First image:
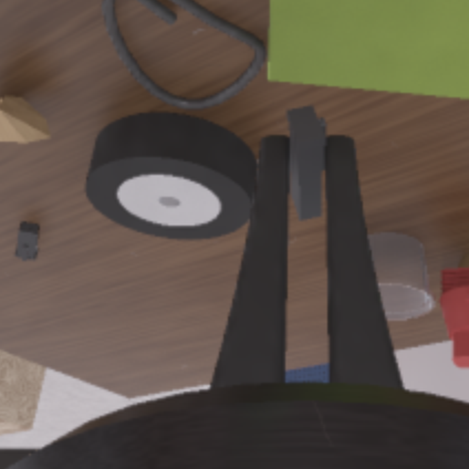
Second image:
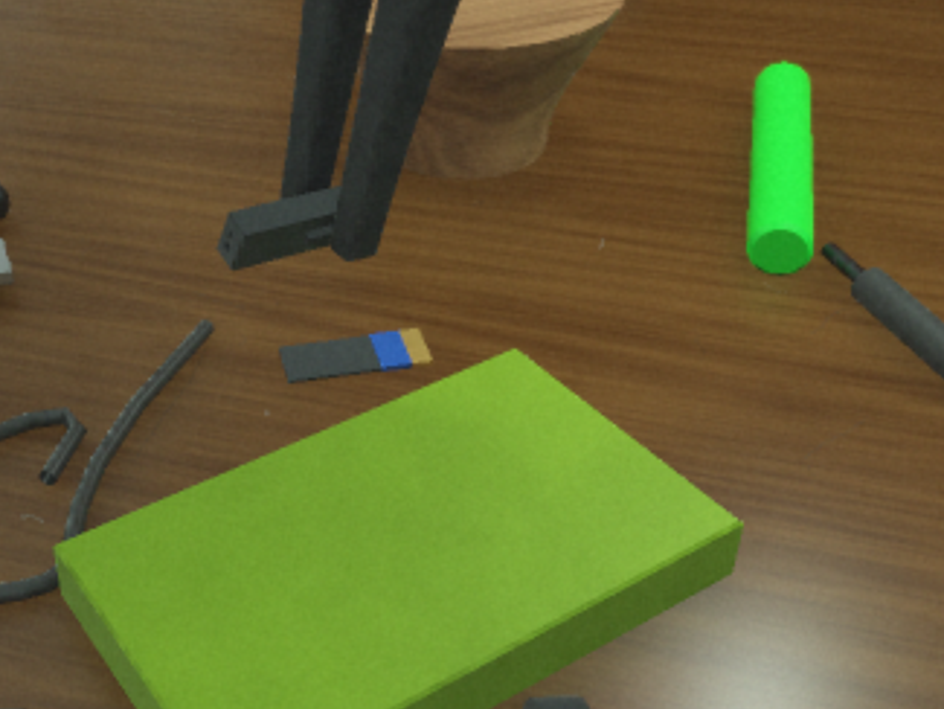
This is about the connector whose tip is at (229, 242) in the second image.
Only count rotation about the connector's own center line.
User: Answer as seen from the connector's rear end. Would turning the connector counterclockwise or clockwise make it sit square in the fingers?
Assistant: clockwise
